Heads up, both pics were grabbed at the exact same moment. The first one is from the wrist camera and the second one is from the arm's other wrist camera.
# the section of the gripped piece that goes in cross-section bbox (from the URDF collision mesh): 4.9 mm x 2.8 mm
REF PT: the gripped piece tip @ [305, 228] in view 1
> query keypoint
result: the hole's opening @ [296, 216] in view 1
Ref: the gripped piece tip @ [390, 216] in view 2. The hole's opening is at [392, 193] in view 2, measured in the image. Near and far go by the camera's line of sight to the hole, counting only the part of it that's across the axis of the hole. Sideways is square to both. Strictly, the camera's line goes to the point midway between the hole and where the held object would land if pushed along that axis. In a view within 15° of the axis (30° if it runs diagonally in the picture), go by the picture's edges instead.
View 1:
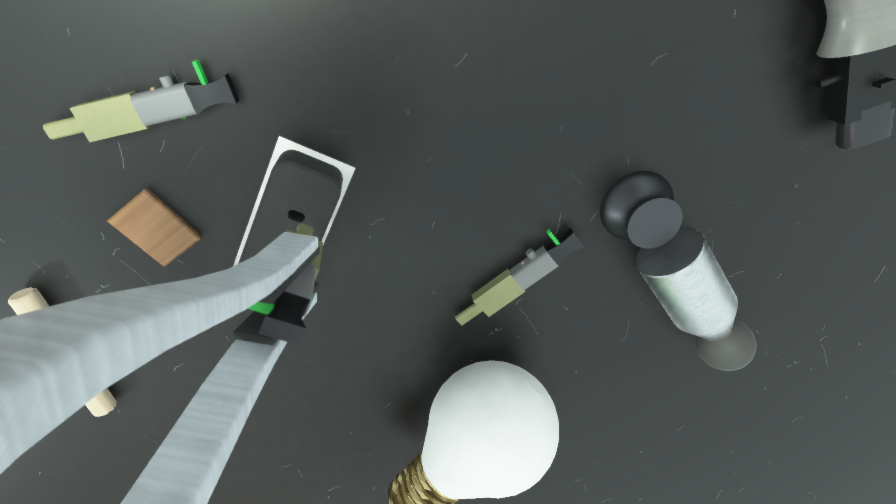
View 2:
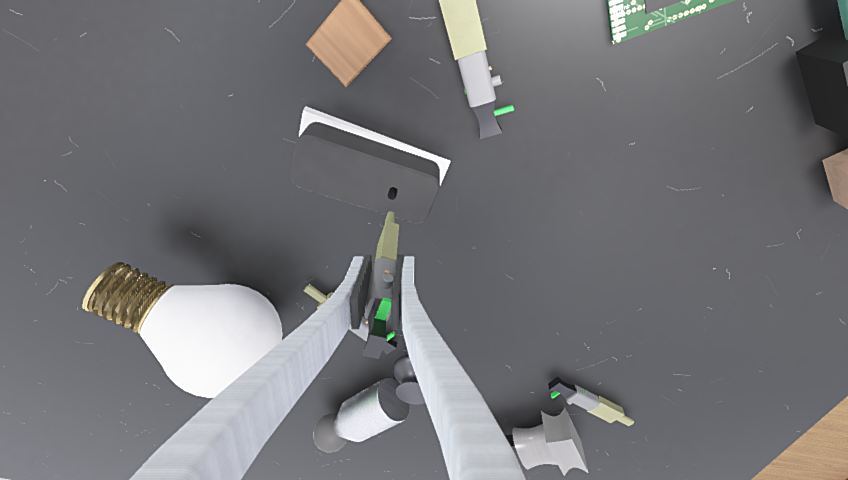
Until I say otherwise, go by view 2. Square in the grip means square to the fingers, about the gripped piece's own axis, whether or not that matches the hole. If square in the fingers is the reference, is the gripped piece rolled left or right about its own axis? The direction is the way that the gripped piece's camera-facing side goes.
right
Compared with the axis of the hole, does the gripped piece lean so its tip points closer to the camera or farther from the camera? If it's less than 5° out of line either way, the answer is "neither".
neither
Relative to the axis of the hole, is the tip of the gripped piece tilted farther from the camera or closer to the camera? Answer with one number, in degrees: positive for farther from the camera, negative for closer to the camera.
-1.2
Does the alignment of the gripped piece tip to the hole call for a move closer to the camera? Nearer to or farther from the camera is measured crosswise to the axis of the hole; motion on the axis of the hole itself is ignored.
yes
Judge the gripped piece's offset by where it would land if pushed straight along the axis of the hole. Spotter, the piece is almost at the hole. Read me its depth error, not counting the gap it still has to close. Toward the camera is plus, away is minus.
-3.9 mm
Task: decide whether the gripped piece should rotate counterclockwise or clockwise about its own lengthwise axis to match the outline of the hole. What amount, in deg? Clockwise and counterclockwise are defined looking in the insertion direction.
0.1° counterclockwise
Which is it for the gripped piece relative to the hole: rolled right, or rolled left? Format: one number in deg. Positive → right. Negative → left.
0.1
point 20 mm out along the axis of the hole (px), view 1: [287, 240]
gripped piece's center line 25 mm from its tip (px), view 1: [297, 262]
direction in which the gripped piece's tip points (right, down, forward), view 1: [-0.17, -0.41, 0.90]
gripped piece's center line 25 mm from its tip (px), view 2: [385, 260]
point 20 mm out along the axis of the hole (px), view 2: [387, 222]
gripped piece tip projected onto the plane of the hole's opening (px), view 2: [392, 202]
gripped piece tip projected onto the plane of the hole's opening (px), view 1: [308, 217]
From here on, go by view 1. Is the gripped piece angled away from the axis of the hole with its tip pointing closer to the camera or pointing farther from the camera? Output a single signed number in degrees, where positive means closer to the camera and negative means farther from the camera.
-1.9
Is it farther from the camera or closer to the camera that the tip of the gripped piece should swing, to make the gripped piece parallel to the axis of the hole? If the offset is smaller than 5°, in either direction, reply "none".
none
